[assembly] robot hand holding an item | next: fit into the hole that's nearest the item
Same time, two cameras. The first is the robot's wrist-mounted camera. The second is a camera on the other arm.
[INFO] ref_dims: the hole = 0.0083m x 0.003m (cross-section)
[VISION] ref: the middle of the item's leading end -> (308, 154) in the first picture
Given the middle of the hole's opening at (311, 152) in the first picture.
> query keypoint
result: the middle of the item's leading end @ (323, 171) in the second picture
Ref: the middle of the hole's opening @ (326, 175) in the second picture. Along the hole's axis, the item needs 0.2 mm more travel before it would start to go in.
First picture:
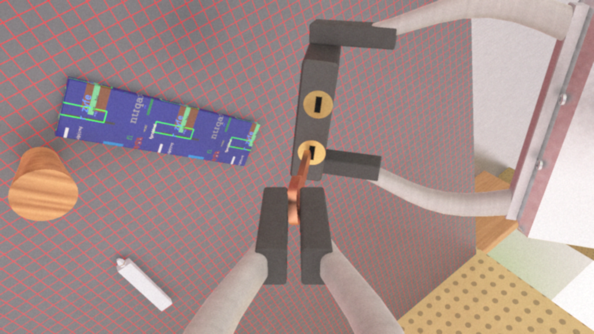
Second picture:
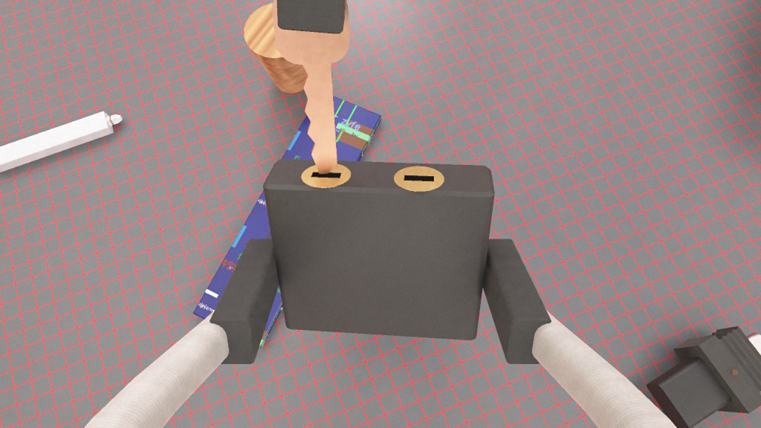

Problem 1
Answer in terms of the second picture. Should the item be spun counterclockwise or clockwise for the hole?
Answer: Clockwise
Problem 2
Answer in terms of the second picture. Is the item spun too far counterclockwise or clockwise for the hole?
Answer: Counterclockwise
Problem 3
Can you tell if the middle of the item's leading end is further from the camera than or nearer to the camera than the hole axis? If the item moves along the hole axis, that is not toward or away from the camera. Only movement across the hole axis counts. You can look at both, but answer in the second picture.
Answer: Further
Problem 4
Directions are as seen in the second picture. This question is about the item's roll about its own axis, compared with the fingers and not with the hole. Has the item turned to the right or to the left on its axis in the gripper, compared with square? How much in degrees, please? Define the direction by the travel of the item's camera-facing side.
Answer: Right, 4°
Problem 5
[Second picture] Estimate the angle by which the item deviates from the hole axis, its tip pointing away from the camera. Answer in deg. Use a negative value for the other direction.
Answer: -2
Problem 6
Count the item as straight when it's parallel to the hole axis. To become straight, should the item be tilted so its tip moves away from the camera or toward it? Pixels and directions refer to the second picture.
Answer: It should be tilted so its tip moves away from the camera.
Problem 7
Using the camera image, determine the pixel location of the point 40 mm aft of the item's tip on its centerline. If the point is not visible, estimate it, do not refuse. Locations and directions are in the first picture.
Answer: (295, 199)
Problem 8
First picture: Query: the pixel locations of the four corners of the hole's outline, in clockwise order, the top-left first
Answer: (309, 145), (315, 146), (313, 160), (307, 159)
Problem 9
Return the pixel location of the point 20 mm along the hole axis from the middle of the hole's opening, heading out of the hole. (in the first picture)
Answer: (307, 173)
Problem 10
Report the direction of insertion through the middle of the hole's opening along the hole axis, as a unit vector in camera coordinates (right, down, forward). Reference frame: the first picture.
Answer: [0.12, -0.51, 0.85]
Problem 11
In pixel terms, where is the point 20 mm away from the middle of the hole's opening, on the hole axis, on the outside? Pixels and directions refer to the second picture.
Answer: (320, 108)
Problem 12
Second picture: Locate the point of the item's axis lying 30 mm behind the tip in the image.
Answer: (315, 67)
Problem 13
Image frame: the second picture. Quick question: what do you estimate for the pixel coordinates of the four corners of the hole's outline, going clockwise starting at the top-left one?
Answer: (312, 172), (341, 173), (339, 178), (310, 177)
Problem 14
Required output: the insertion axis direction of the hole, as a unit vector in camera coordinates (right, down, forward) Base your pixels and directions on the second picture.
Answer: [0.01, 0.83, 0.56]
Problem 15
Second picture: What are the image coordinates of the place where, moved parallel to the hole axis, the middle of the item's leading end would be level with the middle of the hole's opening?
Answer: (323, 172)
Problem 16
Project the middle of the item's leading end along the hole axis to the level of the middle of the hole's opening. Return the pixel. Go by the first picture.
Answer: (308, 154)
